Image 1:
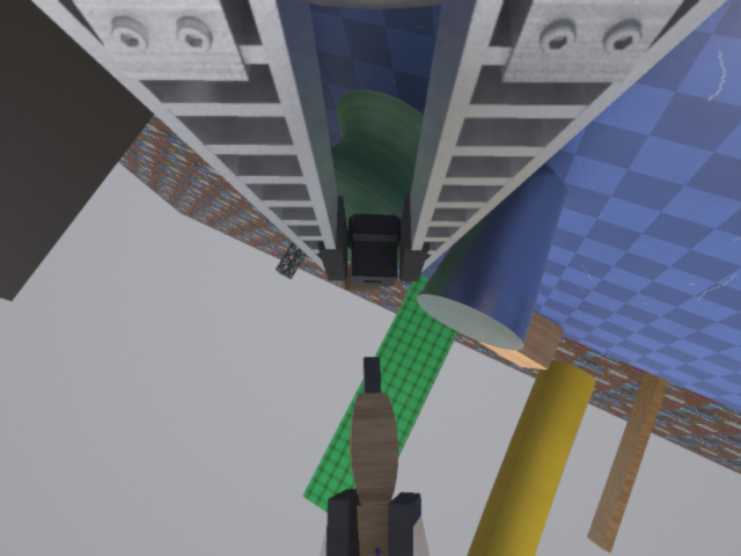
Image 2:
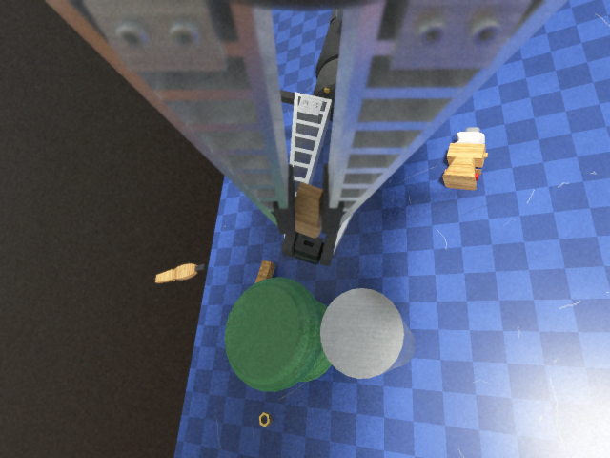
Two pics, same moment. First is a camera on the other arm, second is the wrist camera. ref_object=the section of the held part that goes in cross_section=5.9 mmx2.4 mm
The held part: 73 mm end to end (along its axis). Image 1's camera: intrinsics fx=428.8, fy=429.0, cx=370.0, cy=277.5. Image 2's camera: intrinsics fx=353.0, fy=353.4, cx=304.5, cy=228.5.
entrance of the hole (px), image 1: x=373, y=281
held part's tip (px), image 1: x=371, y=357
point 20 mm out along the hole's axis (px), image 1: x=372, y=336
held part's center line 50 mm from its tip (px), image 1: x=375, y=513
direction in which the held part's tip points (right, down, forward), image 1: [-0.02, -0.96, 0.26]
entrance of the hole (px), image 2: x=308, y=243
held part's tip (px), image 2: x=306, y=236
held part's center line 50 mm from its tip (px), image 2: x=308, y=209
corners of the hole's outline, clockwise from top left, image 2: x=304, y=240, x=314, y=243, x=312, y=247, x=303, y=244
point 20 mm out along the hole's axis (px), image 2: x=308, y=235
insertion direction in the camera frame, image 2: [0.02, 0.29, 0.96]
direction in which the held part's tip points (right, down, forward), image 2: [-0.02, 0.27, 0.96]
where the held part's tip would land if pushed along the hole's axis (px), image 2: x=307, y=247
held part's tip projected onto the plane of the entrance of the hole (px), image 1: x=372, y=283
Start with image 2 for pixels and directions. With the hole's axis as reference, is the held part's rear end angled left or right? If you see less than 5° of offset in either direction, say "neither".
neither
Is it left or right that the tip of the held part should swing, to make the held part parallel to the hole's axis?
right
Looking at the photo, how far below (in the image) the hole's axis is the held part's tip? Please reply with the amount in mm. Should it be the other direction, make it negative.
2.6
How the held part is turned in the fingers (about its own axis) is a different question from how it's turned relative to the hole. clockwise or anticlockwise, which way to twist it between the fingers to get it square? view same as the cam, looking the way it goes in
anticlockwise
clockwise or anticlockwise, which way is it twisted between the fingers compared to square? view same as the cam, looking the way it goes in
clockwise
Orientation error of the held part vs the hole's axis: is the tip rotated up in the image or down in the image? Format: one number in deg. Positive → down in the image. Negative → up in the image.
-1
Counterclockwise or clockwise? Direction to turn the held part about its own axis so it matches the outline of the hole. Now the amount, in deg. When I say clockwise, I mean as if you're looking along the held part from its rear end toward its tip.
Unclear from this view: somewhere between 17° clockwise and 11° counterclockwise. I'd look again from closer, or from another side.
